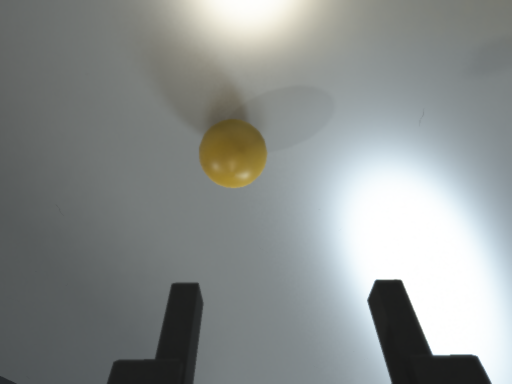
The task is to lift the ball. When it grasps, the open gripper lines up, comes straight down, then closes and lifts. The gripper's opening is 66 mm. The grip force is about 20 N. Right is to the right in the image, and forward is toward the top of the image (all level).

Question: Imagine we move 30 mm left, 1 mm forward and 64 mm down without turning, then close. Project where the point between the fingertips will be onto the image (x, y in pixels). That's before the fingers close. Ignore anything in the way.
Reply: (220, 184)

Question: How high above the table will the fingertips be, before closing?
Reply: 36 mm

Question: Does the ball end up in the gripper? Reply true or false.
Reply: false
